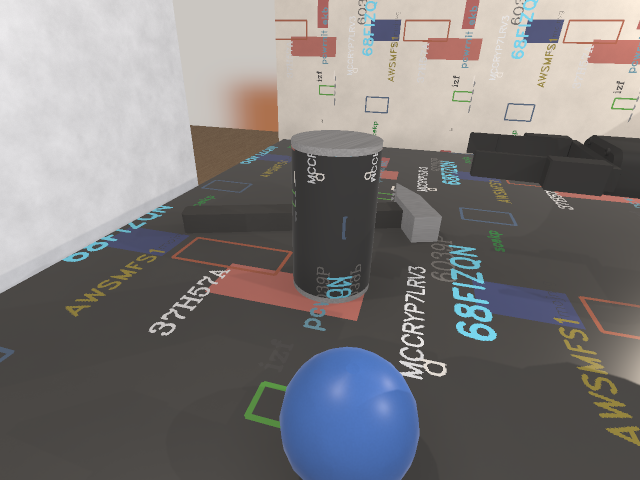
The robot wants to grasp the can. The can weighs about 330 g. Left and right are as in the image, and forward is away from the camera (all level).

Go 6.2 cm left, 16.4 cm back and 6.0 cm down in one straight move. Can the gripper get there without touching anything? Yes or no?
Yes
